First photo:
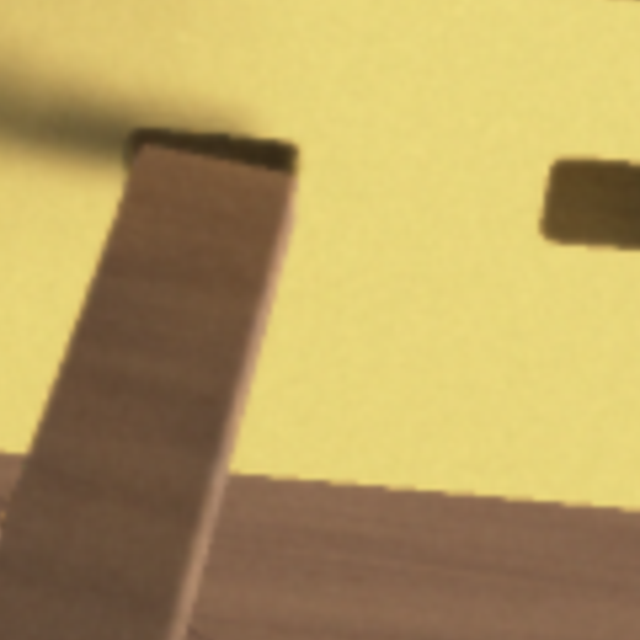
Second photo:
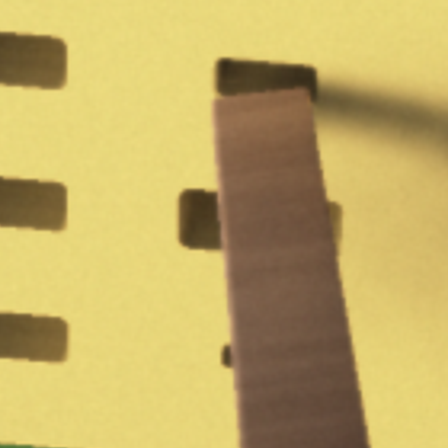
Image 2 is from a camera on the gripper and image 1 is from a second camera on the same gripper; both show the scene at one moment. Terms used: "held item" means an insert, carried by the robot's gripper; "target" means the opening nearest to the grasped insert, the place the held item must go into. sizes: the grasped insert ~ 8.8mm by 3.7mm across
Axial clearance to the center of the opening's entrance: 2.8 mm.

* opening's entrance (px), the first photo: (211, 168)
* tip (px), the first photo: (216, 188)
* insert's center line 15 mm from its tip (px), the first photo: (156, 376)
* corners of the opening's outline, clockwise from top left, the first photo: (131, 129), (299, 144), (290, 207), (124, 192)
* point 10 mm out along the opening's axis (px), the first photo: (220, 294)
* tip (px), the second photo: (260, 109)
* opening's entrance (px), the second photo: (266, 82)
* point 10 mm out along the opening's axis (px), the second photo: (247, 154)
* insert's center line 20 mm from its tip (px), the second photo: (281, 273)
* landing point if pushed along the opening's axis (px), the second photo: (265, 90)
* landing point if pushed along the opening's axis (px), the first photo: (213, 155)
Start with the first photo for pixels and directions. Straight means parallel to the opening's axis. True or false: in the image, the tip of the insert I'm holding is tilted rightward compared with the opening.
True
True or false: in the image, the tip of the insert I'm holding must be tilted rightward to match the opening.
False
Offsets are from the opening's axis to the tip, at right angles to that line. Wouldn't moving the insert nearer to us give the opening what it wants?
No
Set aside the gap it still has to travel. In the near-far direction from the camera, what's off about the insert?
It's too near the camera.
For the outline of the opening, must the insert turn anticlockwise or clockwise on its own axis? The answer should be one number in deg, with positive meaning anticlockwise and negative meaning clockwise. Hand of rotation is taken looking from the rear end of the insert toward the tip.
-3
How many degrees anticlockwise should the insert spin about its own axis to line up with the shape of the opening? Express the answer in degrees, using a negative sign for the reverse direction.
-3
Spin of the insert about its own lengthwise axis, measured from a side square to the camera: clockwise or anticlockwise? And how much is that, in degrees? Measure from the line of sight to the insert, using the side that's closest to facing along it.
11° anticlockwise
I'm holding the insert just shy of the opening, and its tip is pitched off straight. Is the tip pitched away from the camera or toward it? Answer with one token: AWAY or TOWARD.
AWAY
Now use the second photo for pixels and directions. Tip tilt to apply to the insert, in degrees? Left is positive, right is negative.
-14°
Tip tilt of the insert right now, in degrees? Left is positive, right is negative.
+14°
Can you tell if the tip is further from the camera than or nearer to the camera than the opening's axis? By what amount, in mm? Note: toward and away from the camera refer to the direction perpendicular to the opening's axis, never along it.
1 mm further
